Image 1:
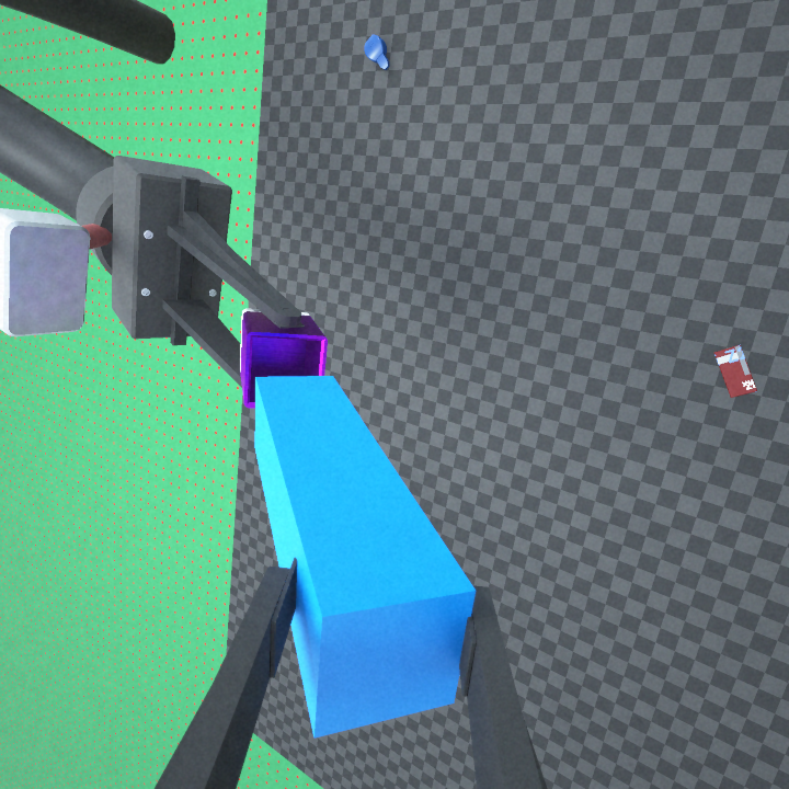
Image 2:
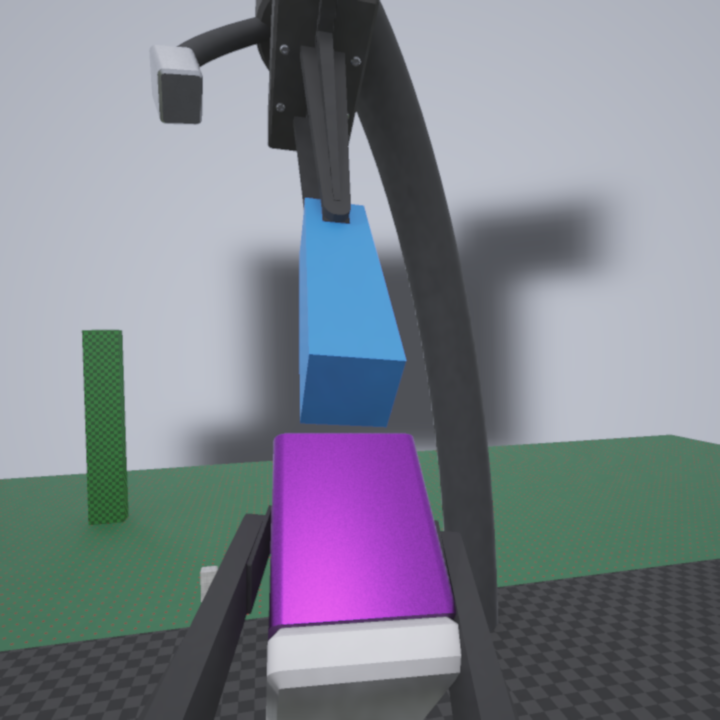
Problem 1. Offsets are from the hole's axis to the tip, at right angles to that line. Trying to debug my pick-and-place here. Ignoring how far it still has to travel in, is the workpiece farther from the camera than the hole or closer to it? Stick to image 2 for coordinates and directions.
Farther

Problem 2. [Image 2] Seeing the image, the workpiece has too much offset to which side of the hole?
The right

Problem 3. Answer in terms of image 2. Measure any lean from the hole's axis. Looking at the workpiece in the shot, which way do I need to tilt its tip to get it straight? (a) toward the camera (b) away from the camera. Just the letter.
b
